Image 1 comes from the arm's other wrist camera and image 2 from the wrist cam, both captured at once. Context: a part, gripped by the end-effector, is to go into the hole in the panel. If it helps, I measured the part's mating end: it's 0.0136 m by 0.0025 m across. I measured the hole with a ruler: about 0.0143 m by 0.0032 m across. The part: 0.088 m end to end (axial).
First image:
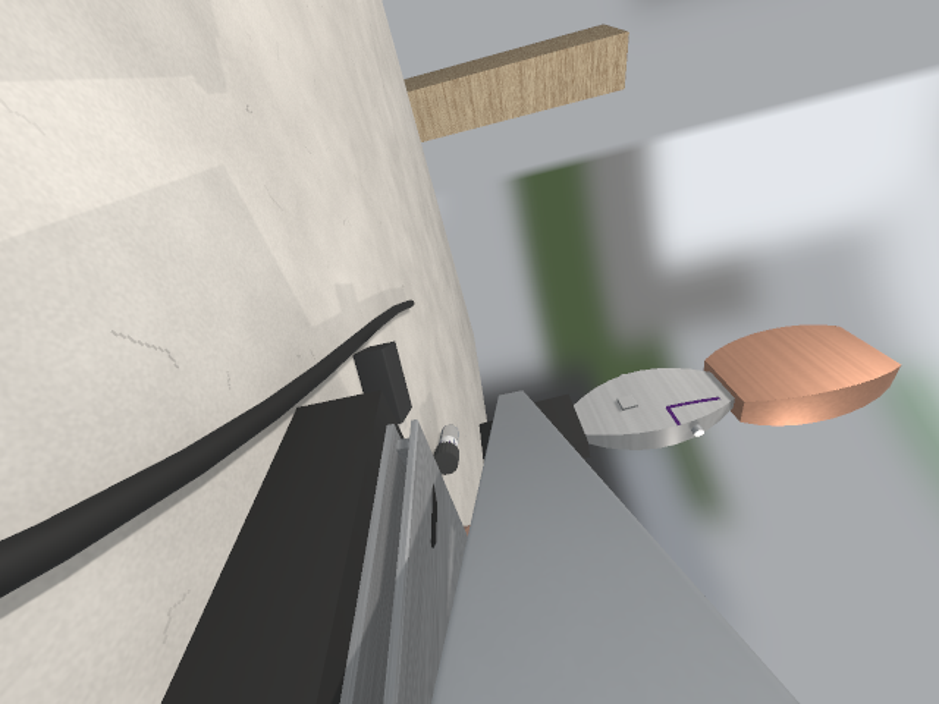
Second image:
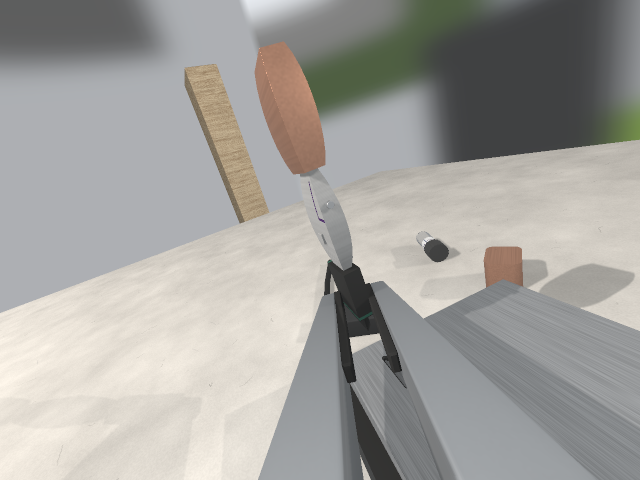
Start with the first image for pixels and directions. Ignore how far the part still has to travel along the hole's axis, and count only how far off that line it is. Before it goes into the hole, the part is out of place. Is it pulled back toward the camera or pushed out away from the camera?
Pushed out
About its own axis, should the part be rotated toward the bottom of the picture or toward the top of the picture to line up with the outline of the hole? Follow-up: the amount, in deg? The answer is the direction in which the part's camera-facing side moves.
Up, 1.2°
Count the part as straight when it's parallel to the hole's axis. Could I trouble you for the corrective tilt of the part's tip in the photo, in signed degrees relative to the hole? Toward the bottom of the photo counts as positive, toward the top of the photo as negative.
-2.4°
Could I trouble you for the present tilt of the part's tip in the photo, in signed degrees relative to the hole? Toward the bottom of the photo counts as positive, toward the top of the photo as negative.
+2.4°
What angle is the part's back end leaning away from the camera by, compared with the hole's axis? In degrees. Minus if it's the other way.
-2.9
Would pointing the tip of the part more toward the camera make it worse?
No
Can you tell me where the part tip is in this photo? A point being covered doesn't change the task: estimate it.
(482, 447)
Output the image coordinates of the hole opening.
(434, 516)
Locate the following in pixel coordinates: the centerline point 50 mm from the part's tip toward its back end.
(688, 397)
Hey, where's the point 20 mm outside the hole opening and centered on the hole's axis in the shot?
(522, 501)
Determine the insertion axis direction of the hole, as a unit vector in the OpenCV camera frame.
[-0.97, 0.21, 0.08]
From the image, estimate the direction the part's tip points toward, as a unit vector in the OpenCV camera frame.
[-0.96, 0.26, 0.11]
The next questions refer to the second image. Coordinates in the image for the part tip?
(362, 320)
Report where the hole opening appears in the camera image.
(397, 369)
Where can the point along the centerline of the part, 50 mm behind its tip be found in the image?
(316, 193)
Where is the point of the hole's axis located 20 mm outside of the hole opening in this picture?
(386, 321)
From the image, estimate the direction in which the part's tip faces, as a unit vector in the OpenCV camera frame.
[0.34, 0.89, 0.31]
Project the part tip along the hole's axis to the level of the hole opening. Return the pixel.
(369, 347)
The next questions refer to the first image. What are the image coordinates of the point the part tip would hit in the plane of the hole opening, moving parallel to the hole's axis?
(432, 456)
